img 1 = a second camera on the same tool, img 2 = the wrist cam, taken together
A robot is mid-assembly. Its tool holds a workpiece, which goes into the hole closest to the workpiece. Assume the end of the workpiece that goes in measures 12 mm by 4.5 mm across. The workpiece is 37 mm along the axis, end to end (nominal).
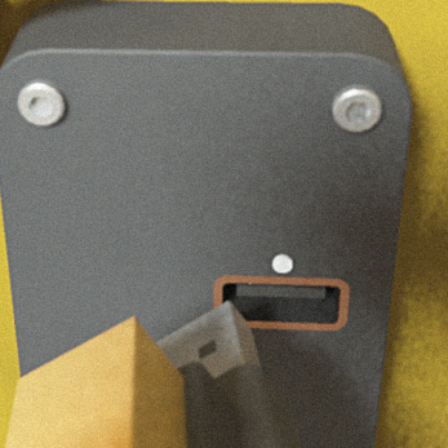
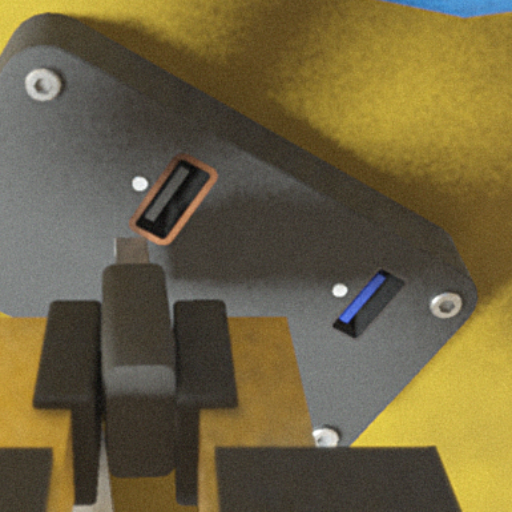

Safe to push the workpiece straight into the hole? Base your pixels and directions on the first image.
Not yet. Tilt the workpiece's rear end 9° left and 4° away from the camera, pivoting on its tip. Twist it 32° clockwise, as seen from its rear end. Shift the workpiece 9.4 mm right and 1.2 mm away from the camera. Then push it straight in.
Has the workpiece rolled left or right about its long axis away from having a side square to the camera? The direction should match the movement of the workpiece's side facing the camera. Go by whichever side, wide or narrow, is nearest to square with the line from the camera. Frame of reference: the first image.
Left
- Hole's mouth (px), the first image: (280,303)
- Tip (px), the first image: (190,342)
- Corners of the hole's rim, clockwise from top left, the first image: (222,281), (341,285), (338,324), (221,320)
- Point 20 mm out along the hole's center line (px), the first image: (286,438)
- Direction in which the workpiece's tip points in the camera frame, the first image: [-0.07, -0.43, 0.90]
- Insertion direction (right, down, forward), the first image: [0.08, -0.49, 0.87]
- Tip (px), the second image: (131,276)
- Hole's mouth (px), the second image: (172,200)
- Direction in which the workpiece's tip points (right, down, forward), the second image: [-0.04, -0.34, 0.94]
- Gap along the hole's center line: 8.3 mm
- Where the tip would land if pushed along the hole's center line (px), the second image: (131,244)
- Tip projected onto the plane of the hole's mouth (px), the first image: (194,292)
